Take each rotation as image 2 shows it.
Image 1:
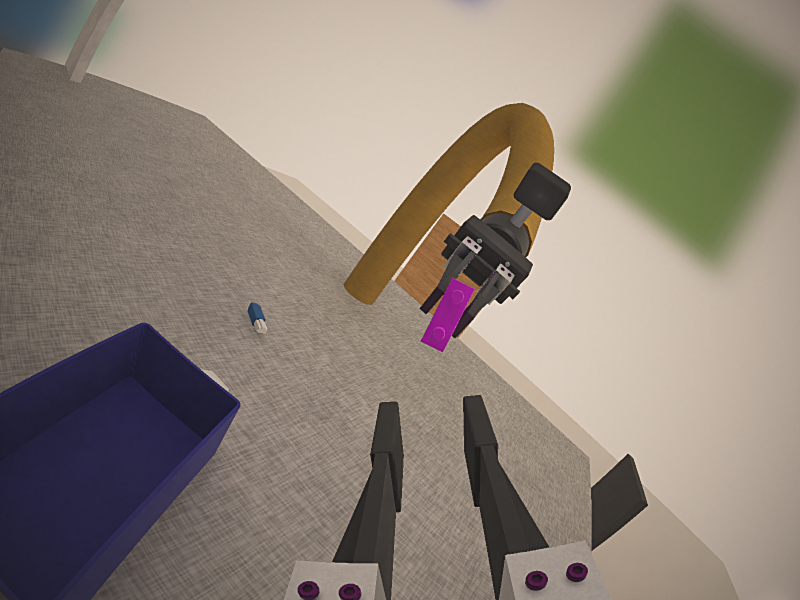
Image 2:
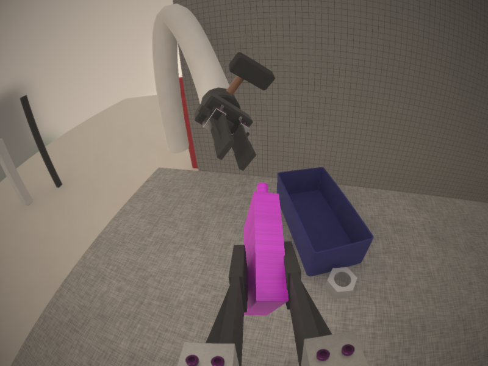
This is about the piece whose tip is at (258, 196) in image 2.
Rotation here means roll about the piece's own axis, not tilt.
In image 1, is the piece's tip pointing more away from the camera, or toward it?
Toward
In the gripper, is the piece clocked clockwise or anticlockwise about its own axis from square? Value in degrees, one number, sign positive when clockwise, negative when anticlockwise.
+13
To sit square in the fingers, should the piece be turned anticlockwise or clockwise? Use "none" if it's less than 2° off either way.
Anticlockwise
